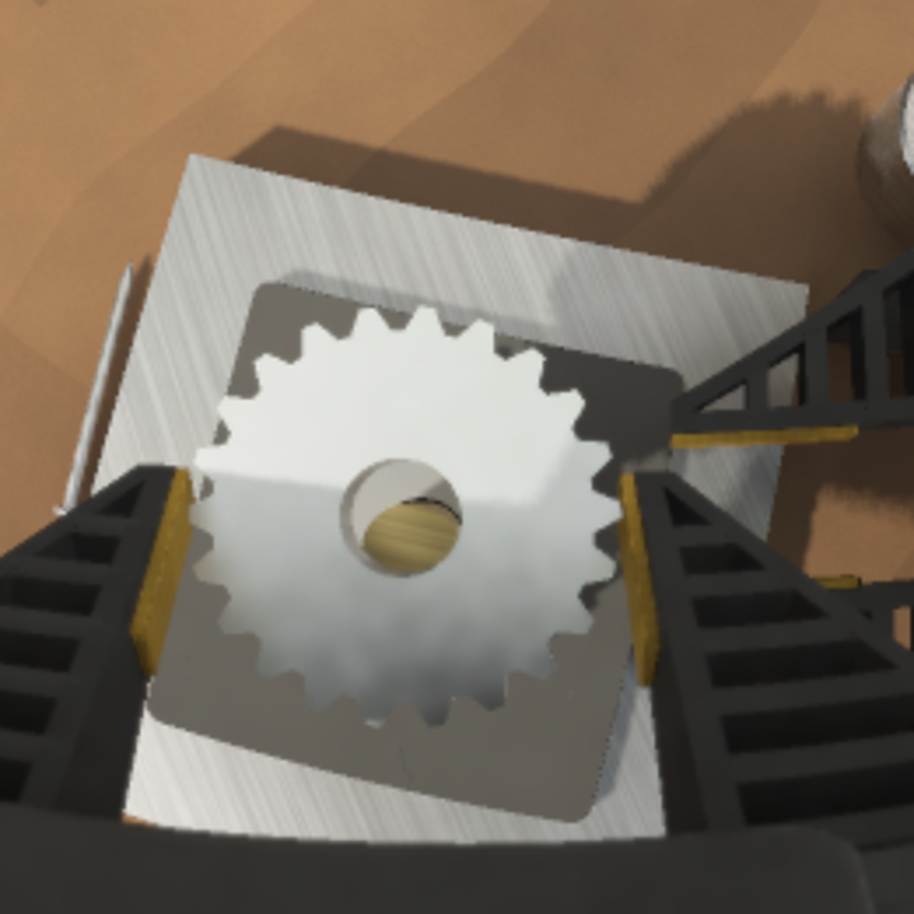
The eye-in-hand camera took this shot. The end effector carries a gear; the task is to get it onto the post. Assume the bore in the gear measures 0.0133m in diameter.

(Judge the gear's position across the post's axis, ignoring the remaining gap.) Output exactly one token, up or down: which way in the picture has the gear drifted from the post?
up
